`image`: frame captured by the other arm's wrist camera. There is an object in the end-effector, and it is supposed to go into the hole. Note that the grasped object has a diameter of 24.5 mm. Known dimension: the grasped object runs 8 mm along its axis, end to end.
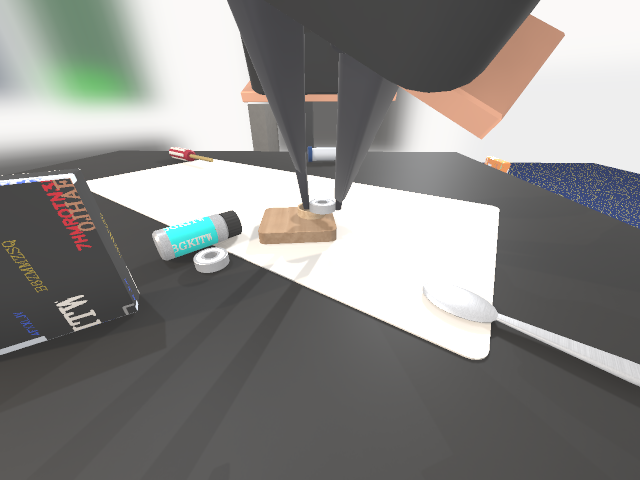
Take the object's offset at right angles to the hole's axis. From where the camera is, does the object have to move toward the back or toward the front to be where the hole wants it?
back

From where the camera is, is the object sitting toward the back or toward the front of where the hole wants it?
front

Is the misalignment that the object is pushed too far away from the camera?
No

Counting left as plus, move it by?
10.2 mm
